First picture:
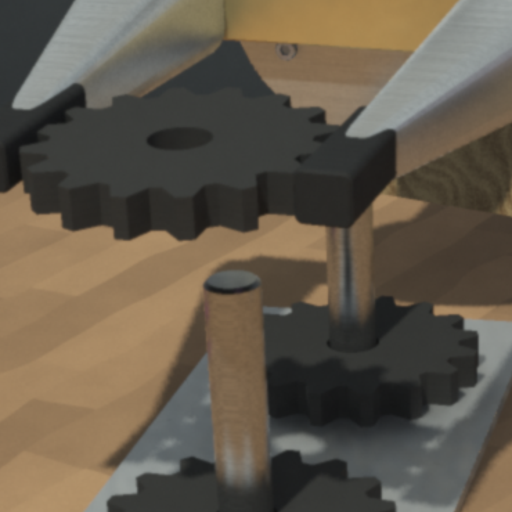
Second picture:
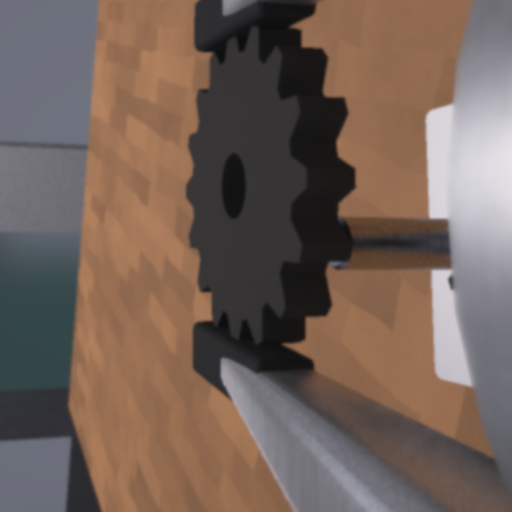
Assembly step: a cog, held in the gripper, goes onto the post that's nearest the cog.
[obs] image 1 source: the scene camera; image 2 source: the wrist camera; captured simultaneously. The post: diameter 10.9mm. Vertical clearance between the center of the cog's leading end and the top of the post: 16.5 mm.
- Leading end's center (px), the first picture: x=182, y=179
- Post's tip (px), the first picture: x=231, y=279
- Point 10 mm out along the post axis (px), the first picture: x=228, y=227
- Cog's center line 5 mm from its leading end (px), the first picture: x=180, y=154
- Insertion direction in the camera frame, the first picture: [0.06, 0.89, 0.45]
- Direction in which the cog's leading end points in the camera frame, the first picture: [0.06, 0.87, 0.49]
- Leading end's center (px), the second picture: x=273, y=186
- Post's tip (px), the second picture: x=333, y=243
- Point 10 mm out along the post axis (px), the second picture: x=288, y=242
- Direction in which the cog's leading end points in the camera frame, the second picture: [0.98, 0.00, 0.21]
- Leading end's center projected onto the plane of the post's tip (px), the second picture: x=350, y=188
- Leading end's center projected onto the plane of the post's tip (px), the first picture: x=188, y=263

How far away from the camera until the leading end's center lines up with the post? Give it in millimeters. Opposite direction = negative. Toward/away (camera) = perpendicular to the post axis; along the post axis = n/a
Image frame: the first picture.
-10

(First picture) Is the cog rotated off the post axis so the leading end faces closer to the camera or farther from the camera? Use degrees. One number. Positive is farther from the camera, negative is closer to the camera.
3

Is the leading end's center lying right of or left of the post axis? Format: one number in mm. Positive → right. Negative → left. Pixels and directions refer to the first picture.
-8

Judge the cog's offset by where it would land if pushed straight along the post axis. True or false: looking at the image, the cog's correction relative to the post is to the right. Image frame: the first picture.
True
